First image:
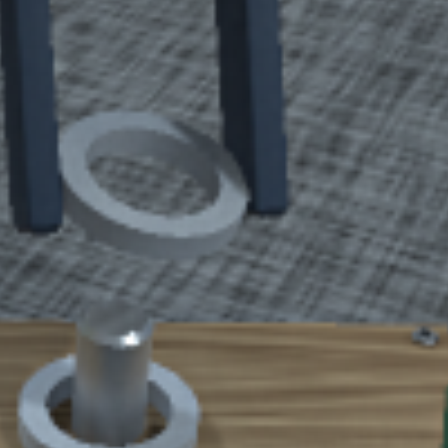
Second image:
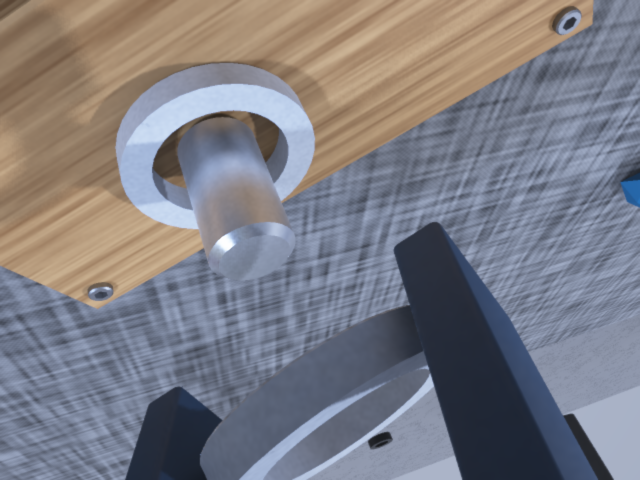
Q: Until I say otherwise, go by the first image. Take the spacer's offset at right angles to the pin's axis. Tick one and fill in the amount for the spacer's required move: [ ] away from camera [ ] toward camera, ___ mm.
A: Toward camera, 2.6 mm
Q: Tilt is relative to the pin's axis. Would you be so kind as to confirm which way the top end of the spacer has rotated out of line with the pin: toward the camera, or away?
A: Toward
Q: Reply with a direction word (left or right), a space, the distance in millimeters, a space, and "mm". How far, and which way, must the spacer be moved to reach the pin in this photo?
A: left 3.0 mm
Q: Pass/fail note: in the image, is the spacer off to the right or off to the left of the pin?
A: Off to the right
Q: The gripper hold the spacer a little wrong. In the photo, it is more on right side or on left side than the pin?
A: Right side
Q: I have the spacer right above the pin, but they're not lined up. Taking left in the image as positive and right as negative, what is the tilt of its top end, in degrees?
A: -11°
